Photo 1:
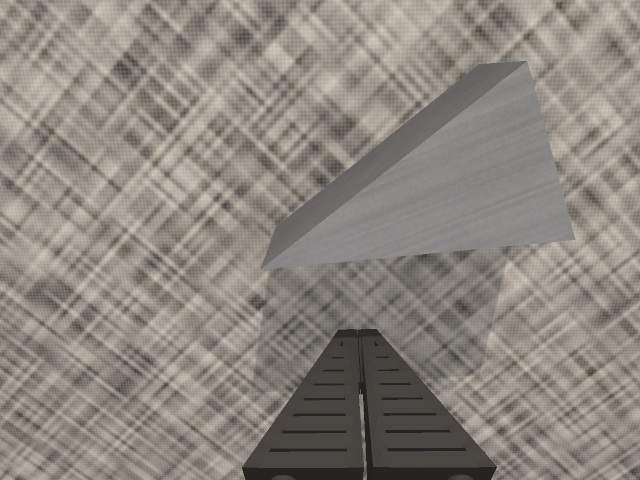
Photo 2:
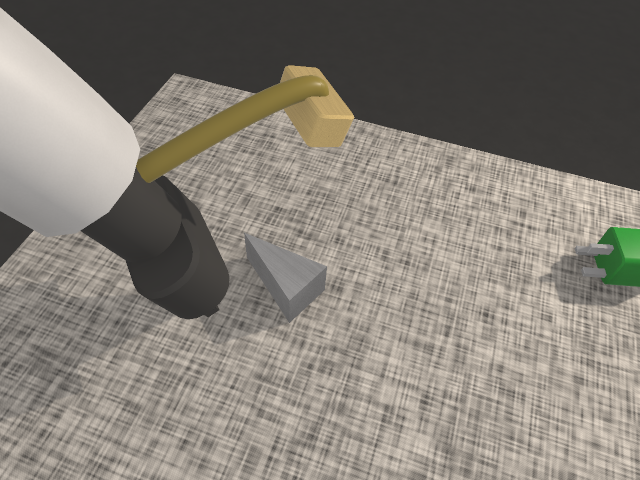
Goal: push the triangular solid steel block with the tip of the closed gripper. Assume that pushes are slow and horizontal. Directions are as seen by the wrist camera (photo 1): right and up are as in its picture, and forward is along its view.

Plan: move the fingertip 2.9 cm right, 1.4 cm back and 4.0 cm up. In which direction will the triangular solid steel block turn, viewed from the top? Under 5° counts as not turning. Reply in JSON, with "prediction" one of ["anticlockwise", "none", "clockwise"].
{"prediction": "anticlockwise"}

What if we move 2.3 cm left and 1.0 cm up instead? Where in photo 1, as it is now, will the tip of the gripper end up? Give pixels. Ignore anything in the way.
(277, 302)

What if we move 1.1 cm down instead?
(357, 372)
